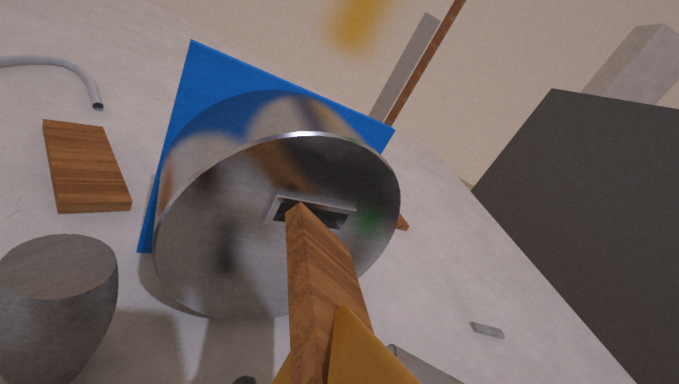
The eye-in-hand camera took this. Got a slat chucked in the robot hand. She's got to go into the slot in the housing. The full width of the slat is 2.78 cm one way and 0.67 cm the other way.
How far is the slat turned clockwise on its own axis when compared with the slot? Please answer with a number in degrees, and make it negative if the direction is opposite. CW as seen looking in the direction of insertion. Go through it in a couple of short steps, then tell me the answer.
Across its tip, its midline runs from (311, 235) to (326, 225)
Matched to the slot, that would run from (314, 237) to (322, 223)
So it's rolled about 27° clockwise
Answer: 27
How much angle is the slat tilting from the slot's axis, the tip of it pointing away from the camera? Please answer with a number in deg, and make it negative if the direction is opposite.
10
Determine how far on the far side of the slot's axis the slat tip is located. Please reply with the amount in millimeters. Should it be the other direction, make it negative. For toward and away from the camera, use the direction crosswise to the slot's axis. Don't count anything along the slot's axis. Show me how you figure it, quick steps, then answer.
Tip at (318, 230), slot at (313, 217)
Gap along the axis ≈ 6.1 mm
Pushed straight in, it lands at (313, 219)
Its miss has a component of 2.0 px away from the camera
Scale that way ≈ 1.91 px/mm
Offset = 2.0 / 1.91 = 1.0 mm
Answer: 1.0
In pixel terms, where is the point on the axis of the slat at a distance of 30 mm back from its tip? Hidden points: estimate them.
(331, 300)
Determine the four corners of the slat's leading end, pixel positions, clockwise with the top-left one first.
(284, 212), (300, 201), (348, 246), (333, 256)
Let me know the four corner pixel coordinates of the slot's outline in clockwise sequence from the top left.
(281, 202), (349, 214), (340, 229), (272, 220)
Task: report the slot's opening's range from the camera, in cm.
10.9 cm
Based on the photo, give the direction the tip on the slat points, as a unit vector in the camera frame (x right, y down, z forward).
[-0.18, -0.52, 0.84]
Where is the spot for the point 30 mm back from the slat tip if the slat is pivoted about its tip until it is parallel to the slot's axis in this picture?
(353, 302)
